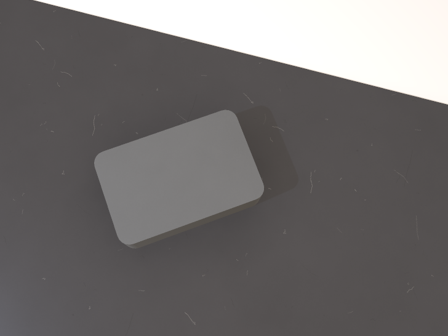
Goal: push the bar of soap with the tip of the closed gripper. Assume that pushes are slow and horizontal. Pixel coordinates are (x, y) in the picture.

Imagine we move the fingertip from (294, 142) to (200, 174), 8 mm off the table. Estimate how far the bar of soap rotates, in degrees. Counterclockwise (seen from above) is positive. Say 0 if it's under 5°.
0
